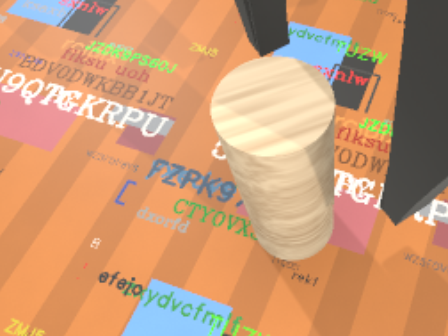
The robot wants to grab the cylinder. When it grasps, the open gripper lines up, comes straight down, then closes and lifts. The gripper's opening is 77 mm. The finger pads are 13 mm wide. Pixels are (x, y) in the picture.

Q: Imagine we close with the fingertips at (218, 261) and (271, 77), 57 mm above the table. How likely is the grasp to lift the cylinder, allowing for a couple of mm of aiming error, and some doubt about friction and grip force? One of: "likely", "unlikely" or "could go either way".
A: could go either way
